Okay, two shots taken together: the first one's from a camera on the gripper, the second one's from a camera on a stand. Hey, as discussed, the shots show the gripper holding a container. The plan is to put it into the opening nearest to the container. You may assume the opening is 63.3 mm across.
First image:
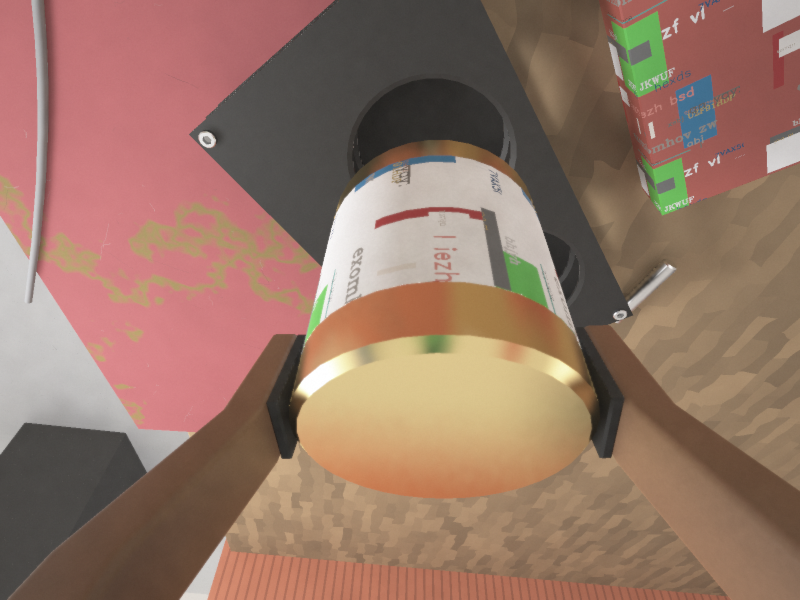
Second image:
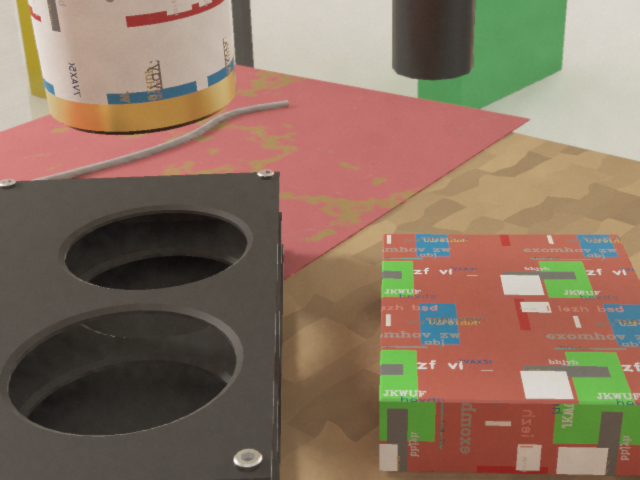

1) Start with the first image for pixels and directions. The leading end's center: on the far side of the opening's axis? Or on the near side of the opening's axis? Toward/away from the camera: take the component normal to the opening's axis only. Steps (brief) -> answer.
The first image: leading end at (433, 230), opening at (430, 163)
The second image: leading end at (144, 101), opening at (156, 243)
Let g be the gap along the axis, d the offset away from the first image's camera, and s the offset to the right in the first image
s ≈ 0.1 mm
In the first image it looks 20.0 mm out along the axis: 0.43 g + 0.9 d = 20.0
In the second image it looks 46.5 mm out along the axis: 0.9 g - 0.33 d - 0.28 s = 46.5
Solving: g = 50.9 mm, d = -2.1 mm
=> Near side

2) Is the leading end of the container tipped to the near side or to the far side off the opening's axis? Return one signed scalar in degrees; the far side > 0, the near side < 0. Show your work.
Leading end at (433, 230)
50 mm back along its center line: (437, 358)
If it were straight, that would be at (437, 352)
The difference has a component of 6.6 px to the far side
At about 2.85 px/mm, that's 6.6 / 2.85 = 2.3 mm
Its tail end leans asin(2.3 / 50) = 3° that way, so its leading end points to the near side
=> -3

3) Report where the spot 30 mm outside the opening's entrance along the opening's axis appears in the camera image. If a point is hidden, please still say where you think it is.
(431, 201)

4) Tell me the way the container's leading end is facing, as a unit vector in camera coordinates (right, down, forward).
[0.04, -0.70, 0.71]

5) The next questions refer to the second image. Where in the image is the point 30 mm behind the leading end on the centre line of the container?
(131, 11)

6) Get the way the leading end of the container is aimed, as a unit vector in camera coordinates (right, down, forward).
[0.05, 0.88, 0.47]

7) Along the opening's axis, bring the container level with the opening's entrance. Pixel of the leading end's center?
(160, 241)

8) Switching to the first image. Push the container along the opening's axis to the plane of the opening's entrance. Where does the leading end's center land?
(430, 159)
